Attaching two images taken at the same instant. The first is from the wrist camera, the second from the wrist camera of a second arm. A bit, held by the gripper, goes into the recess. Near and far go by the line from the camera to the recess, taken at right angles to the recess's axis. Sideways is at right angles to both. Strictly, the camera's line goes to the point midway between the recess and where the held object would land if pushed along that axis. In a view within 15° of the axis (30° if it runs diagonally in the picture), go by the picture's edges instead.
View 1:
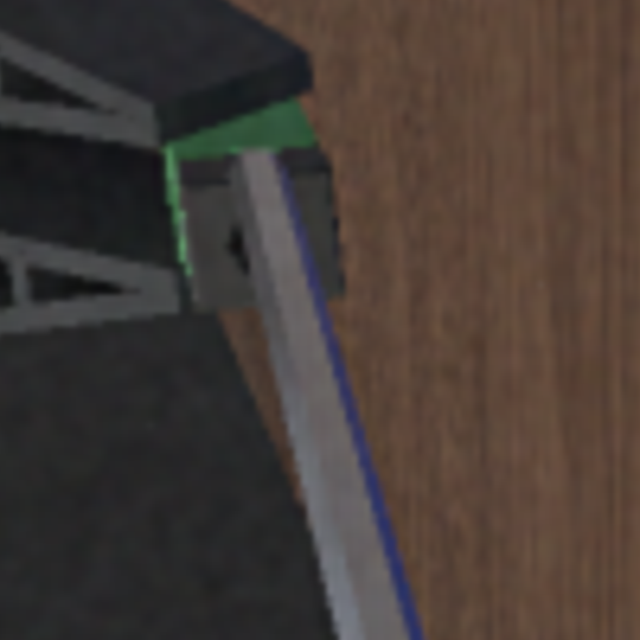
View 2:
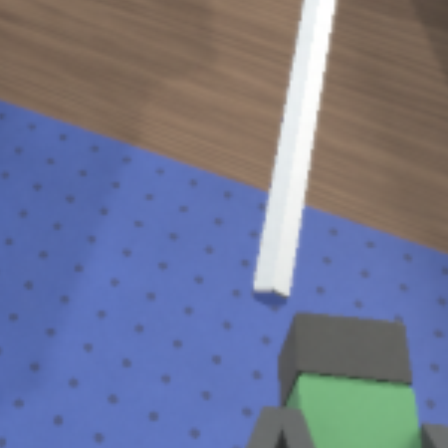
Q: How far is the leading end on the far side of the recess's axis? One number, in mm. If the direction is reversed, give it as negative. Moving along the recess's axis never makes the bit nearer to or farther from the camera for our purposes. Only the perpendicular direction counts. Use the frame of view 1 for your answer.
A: -6.6

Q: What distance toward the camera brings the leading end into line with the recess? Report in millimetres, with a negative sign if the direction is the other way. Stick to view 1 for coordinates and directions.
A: -6.6

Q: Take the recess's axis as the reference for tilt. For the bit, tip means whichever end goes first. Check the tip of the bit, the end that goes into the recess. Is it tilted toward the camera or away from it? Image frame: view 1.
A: Toward the camera

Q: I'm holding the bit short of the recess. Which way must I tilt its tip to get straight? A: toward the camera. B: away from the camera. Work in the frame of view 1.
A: B

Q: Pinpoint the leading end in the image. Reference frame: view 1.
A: [256, 170]

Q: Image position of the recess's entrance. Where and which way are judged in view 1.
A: [264, 242]

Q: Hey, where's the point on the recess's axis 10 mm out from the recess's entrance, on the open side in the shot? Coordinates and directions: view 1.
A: [281, 289]

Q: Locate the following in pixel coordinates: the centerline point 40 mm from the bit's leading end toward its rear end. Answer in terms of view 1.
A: [347, 510]

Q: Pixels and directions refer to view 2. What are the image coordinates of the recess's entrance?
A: [338, 338]

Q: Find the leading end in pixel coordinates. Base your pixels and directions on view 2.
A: [269, 298]

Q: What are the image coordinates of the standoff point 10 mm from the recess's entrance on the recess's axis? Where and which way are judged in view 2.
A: [330, 248]

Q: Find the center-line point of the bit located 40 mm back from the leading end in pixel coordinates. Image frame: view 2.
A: [316, 15]

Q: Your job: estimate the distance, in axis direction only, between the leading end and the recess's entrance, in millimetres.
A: 3.4 mm

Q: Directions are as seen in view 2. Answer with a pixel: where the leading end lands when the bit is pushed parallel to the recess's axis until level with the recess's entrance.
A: [270, 330]

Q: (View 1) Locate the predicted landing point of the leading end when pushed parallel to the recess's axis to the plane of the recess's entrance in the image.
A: [251, 156]

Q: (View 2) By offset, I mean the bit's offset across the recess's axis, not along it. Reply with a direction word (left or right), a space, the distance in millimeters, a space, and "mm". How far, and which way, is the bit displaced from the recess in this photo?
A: left 6.6 mm

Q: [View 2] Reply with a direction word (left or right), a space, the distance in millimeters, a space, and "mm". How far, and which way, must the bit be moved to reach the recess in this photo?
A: right 6.6 mm
